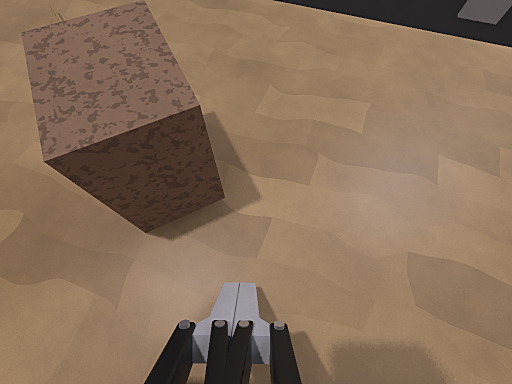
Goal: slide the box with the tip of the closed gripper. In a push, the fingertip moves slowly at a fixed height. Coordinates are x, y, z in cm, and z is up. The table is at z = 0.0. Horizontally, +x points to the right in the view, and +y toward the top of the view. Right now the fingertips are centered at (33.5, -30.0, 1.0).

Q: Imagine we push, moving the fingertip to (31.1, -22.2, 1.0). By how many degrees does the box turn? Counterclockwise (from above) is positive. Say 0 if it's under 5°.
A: 14

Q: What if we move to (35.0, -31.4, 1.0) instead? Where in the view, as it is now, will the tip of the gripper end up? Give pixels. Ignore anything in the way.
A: (263, 317)

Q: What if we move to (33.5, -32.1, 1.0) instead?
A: (238, 332)

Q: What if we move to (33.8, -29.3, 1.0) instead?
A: (244, 281)
